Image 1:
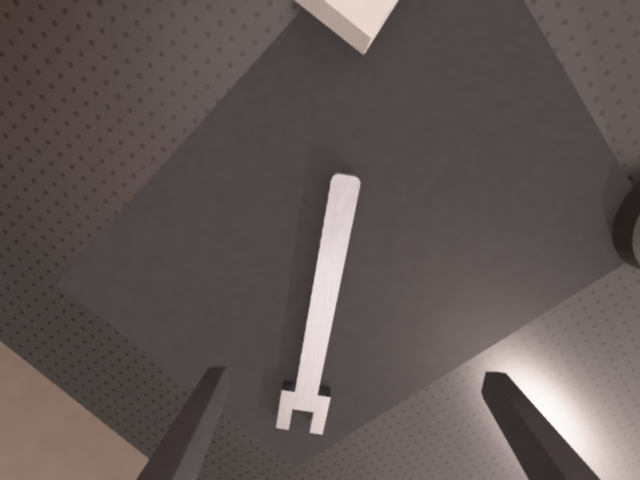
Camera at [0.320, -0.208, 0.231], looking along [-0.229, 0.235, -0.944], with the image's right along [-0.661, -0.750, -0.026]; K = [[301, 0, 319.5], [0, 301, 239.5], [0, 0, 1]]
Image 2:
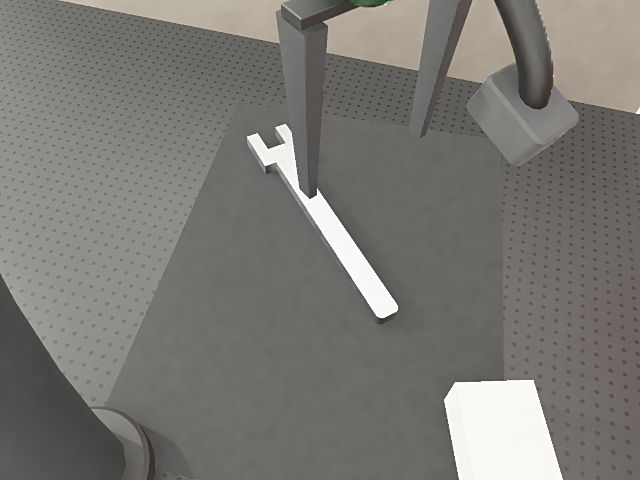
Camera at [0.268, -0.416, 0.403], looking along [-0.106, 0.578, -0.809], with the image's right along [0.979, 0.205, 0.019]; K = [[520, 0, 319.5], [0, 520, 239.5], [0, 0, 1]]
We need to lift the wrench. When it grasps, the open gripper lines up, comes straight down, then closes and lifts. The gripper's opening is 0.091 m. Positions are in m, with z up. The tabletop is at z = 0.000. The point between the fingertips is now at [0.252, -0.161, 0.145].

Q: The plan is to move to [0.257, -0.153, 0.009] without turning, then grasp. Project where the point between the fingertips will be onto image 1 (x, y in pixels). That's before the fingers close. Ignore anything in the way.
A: [327, 248]

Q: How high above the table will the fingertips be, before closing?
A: 0.009 m

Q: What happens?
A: It swings in the fingers, since they grip too far from its center of mass.

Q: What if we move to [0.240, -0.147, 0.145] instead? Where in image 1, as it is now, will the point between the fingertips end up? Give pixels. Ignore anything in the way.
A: [343, 418]

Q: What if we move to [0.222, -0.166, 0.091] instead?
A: [386, 331]

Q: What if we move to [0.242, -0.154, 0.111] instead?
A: [349, 343]

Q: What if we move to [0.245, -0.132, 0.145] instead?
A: [305, 427]
